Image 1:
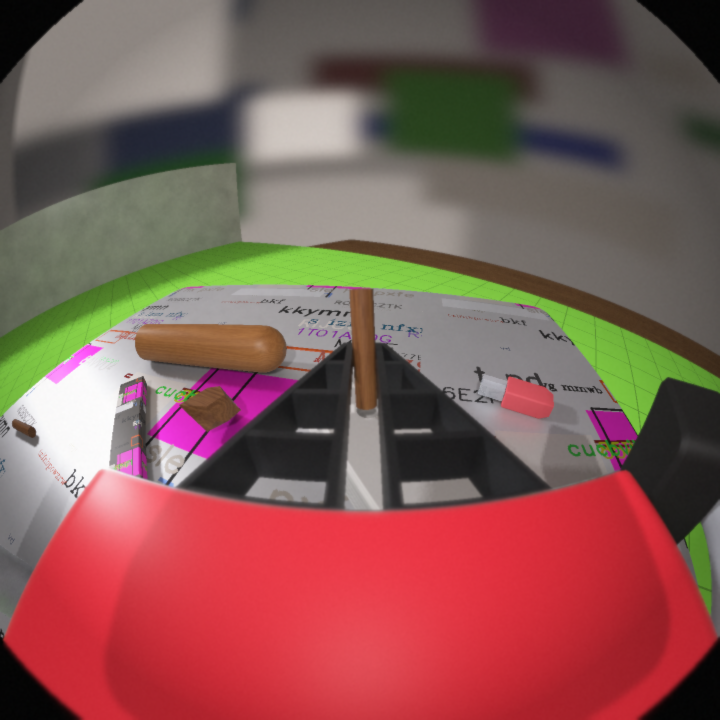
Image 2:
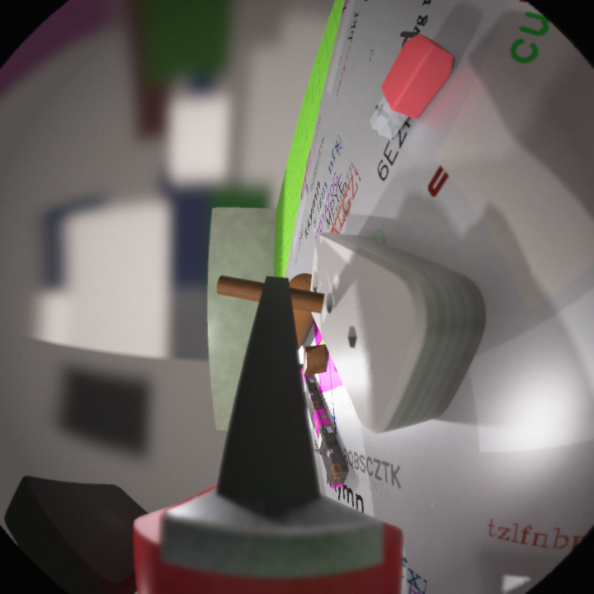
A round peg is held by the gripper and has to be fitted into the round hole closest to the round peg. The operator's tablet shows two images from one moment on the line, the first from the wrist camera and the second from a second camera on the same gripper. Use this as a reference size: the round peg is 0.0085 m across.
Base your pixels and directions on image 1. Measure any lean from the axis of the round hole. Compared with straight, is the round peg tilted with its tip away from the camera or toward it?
It's tilted with its tip toward the camera.

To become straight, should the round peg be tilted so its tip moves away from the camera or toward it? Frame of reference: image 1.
It should be tilted so its tip moves away from the camera.

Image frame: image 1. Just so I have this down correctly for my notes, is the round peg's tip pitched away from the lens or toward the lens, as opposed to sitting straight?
Toward

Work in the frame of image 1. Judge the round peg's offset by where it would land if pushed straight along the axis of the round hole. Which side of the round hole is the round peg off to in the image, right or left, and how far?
Left, 1 mm

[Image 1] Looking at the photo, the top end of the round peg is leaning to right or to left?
left

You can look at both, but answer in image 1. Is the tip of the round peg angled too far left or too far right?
Too far right

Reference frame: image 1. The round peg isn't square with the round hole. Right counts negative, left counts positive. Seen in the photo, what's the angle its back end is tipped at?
2.7°
